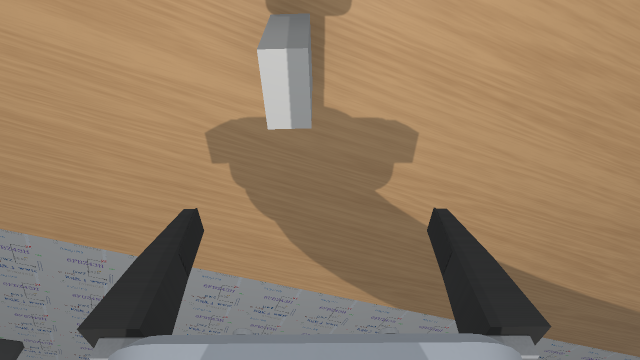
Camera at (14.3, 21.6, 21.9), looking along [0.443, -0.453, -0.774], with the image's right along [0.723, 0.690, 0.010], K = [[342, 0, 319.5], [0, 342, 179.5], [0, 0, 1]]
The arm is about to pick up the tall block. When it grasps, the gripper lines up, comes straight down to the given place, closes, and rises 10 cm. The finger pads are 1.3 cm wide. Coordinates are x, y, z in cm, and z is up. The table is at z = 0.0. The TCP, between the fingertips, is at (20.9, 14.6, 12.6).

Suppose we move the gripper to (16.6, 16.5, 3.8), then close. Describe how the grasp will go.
It's held firmly, and lifts cleanly.

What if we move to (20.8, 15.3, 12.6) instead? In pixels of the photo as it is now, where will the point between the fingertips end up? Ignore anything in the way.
(326, 209)

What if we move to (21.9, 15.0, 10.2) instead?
(338, 187)
